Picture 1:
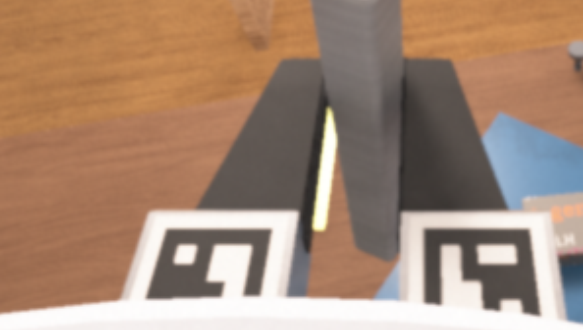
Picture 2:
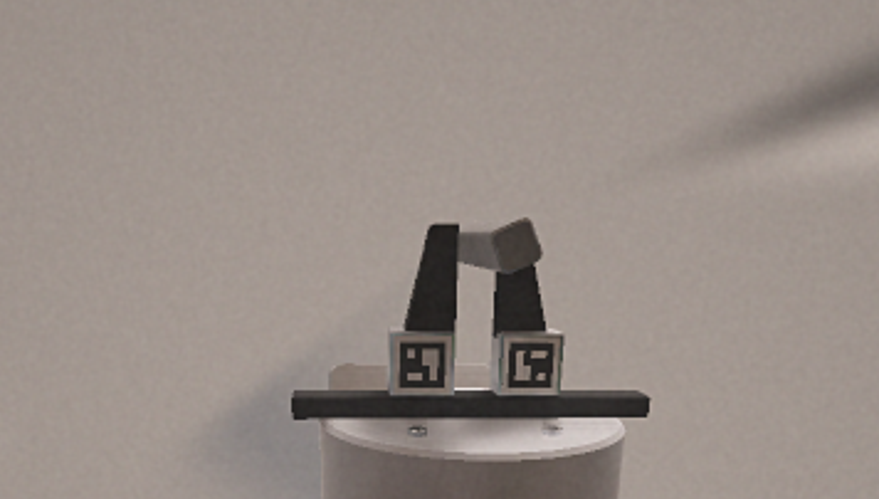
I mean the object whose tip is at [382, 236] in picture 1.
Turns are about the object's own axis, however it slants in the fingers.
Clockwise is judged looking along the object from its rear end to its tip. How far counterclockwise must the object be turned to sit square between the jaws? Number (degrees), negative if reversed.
23

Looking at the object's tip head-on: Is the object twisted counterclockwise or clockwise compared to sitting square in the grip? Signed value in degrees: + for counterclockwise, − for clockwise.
23

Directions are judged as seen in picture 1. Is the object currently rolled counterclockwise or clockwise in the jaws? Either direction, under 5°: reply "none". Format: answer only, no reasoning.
Clockwise

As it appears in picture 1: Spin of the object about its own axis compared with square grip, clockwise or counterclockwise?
Clockwise

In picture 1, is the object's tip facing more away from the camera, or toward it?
Away
